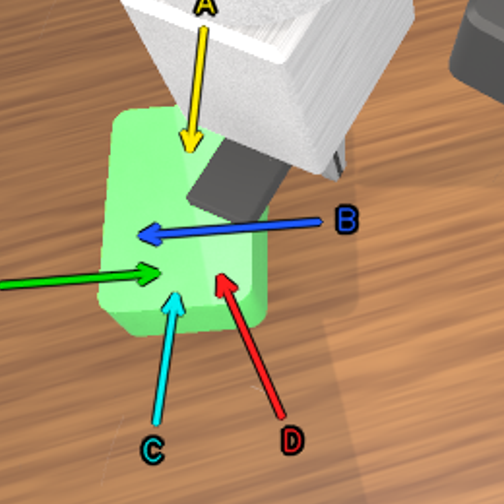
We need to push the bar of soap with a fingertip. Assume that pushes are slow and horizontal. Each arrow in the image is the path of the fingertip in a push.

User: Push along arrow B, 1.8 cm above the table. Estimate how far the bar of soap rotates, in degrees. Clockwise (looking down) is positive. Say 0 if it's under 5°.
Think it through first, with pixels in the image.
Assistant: The push goes from (318, 221) to (142, 235).
In the image, it goes mostly left.
The center of mass is at (189, 217). Projected to the push's height, it's at (184, 209).
The push's line passes below the center of mass.
Pushing left, below the center of mass, turns it clockwise.
Answer: 39
